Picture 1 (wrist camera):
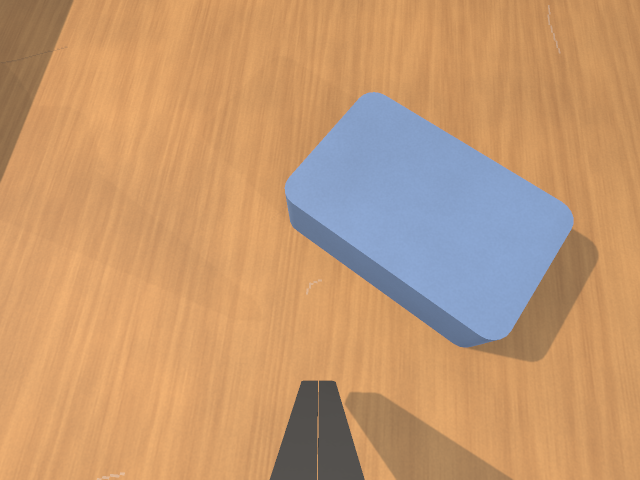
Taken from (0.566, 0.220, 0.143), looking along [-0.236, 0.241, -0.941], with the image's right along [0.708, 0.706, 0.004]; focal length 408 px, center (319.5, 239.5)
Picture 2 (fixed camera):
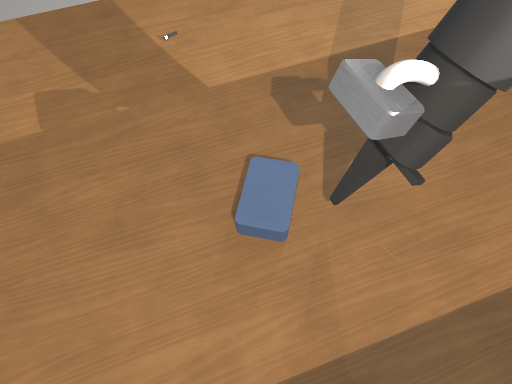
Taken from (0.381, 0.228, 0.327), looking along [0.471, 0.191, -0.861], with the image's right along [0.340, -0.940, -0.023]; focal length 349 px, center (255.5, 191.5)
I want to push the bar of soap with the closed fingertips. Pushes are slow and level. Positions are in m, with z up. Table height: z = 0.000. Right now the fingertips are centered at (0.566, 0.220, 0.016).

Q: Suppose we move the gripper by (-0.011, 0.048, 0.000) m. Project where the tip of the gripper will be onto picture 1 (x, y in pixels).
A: (398, 248)

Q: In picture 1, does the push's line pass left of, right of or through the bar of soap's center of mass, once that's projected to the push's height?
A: Through it

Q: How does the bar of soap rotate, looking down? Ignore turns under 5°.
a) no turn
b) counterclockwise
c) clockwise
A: a

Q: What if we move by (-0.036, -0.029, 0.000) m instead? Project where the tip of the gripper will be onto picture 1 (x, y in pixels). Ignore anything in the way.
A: (163, 366)

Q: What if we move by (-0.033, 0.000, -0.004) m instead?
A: (246, 309)

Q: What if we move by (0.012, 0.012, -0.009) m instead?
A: (370, 386)

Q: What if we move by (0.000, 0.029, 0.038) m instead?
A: (410, 287)

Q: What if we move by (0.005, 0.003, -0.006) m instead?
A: (337, 388)
